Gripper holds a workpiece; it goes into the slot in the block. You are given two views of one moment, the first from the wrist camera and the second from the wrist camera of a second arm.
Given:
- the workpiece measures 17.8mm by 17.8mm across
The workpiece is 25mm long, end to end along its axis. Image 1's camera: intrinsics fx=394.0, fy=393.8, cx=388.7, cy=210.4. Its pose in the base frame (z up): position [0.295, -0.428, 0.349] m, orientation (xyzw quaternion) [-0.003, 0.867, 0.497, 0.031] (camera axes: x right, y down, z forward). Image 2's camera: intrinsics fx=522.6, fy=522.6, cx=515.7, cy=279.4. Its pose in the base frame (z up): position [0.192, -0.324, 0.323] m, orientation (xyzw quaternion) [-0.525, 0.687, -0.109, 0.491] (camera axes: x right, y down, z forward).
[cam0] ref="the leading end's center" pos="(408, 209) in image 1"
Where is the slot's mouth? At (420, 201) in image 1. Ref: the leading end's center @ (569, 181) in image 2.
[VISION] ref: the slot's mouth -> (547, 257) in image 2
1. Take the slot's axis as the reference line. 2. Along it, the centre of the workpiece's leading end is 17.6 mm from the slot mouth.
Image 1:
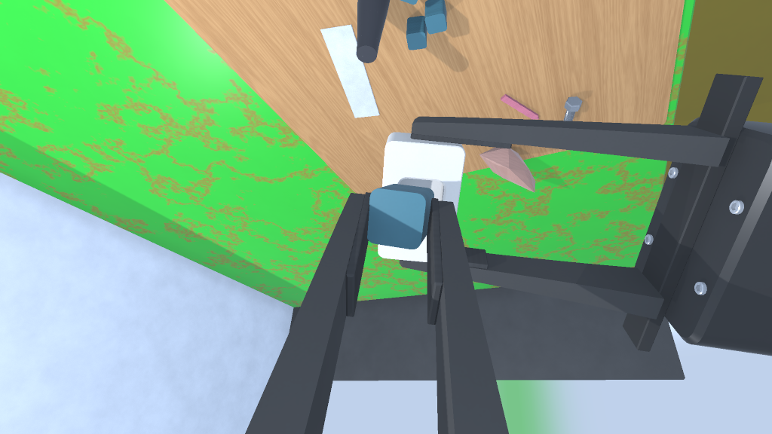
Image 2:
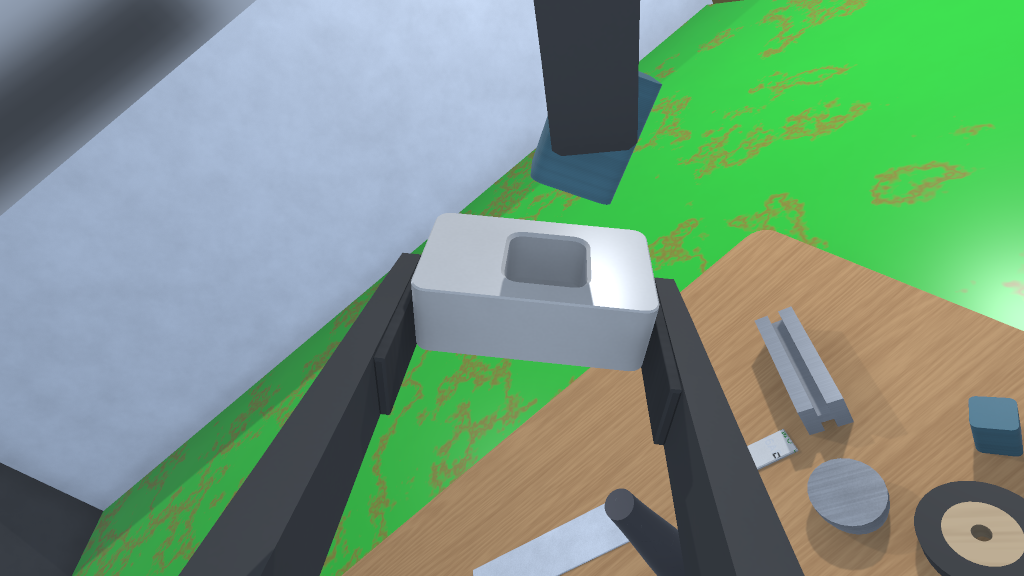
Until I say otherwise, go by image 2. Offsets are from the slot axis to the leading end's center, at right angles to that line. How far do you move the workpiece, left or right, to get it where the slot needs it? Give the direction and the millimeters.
3.0 mm left
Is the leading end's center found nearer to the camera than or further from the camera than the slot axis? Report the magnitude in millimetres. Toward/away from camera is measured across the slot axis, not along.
4.9 mm further
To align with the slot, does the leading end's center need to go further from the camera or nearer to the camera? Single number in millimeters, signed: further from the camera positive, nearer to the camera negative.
-4.9
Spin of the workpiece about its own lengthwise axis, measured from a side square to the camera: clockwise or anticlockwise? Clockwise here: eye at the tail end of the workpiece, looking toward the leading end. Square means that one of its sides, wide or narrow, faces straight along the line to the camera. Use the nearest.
anticlockwise
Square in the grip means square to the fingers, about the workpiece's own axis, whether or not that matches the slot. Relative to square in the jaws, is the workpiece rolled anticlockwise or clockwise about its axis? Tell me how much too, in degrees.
1° clockwise
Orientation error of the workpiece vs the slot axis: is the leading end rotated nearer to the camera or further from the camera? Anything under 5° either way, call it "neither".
nearer
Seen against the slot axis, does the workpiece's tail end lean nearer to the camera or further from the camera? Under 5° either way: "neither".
further
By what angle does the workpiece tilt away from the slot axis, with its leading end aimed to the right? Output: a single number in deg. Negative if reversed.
-14
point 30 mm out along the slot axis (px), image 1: (421, 232)
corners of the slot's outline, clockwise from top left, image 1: (399, 178), (445, 182), (439, 223), (396, 219)
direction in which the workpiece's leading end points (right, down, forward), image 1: [0.22, -0.13, 0.97]
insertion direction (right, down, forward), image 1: [0.06, -0.38, 0.92]
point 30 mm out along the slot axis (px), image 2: (561, 133)
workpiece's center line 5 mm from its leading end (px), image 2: (578, 159)
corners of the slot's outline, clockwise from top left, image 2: (511, 232), (586, 239), (588, 286), (502, 278)
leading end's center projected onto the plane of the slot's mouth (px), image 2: (561, 247)
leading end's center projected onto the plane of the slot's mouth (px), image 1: (409, 193)
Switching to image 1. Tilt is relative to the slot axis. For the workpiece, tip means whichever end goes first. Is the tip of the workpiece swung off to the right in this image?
Yes.
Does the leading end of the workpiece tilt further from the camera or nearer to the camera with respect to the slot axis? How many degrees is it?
15° further
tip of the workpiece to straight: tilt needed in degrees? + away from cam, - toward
-15°
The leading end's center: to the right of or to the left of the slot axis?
left
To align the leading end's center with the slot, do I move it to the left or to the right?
right
